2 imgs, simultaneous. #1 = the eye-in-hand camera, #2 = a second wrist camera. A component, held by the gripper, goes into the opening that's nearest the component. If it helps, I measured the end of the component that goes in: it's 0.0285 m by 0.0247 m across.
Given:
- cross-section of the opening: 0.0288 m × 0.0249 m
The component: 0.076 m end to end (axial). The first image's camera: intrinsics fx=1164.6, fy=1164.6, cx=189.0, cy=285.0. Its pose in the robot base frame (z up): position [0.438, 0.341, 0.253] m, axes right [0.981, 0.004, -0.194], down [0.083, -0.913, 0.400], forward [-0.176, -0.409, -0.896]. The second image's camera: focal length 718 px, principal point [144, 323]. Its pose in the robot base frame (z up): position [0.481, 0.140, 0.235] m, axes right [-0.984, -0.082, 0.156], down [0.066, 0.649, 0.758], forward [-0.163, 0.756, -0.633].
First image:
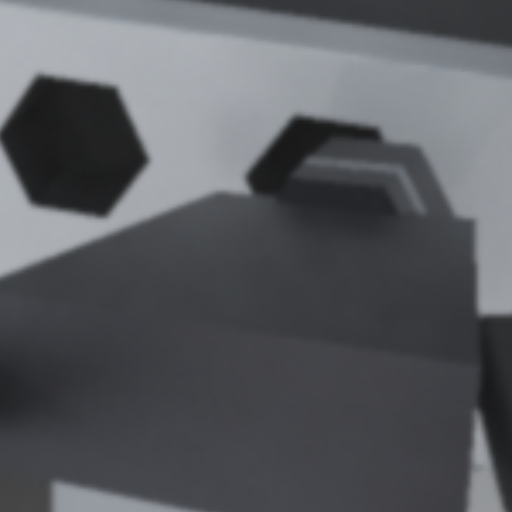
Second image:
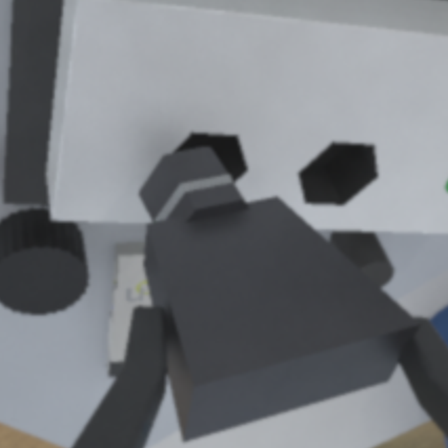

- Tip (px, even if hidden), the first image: [374, 211]
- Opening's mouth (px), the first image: [325, 189]
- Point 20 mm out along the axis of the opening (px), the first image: [313, 231]
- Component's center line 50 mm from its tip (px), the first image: [279, 330]
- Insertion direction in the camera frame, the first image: [0.19, -0.40, 0.90]
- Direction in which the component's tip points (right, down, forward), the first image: [0.38, -0.36, 0.85]
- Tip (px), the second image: [181, 182]
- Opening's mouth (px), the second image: [204, 167]
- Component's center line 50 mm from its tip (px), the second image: [253, 304]
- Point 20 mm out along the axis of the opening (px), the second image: [219, 210]
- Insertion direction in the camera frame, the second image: [-0.16, -0.76, 0.63]
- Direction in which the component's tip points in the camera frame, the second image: [-0.34, -0.74, 0.58]
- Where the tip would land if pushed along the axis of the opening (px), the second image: [176, 167]
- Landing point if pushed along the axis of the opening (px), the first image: [377, 196]
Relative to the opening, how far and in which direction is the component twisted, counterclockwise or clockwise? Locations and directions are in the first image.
It's twisted 7.5° counterclockwise.
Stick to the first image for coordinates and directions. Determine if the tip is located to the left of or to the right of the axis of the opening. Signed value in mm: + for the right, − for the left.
8.9
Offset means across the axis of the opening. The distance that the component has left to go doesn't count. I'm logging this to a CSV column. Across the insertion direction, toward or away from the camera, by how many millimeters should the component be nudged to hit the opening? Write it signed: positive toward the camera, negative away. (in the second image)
-3.8
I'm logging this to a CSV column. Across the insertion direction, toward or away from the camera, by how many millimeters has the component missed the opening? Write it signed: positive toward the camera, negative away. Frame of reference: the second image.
3.8
